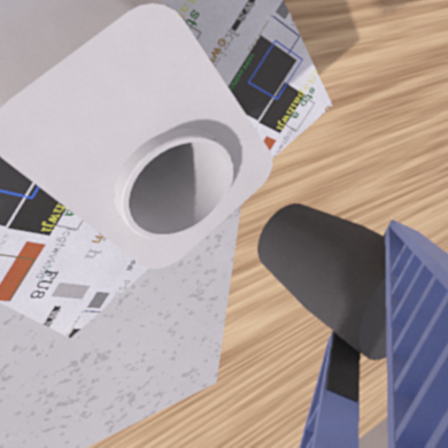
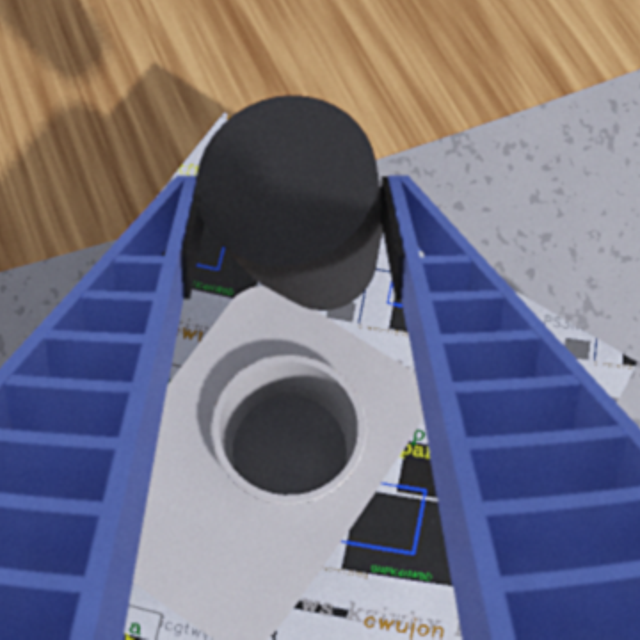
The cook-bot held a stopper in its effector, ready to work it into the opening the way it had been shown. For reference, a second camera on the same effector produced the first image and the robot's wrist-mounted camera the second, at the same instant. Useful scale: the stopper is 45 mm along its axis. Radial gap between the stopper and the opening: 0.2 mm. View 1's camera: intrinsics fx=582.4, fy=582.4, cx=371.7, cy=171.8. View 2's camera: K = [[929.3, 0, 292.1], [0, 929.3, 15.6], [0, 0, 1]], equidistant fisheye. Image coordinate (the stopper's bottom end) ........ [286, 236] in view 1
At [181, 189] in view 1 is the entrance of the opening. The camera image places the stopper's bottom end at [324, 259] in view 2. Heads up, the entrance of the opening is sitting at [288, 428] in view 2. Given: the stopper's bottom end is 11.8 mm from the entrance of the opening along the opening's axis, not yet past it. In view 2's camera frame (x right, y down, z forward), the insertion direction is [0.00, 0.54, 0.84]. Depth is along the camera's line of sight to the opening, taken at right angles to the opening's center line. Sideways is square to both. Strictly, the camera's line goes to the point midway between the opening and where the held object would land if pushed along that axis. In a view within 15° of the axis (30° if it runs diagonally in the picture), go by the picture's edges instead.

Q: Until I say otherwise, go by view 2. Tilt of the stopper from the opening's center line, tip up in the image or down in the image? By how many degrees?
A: 0.6 deg up
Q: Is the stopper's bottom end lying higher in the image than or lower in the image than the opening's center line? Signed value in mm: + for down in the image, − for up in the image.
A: -33.0
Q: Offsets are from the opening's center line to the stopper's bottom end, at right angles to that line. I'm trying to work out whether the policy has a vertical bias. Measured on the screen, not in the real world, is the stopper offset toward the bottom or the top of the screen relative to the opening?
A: Top
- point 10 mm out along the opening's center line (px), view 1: [200, 209]
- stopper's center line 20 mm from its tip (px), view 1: [332, 265]
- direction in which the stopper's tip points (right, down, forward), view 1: [-0.73, -0.34, 0.60]
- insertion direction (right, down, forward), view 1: [-0.67, -0.49, 0.56]
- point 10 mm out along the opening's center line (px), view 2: [288, 421]
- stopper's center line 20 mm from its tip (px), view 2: [308, 227]
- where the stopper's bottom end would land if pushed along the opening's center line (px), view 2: [322, 275]
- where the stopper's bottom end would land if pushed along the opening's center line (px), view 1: [264, 215]
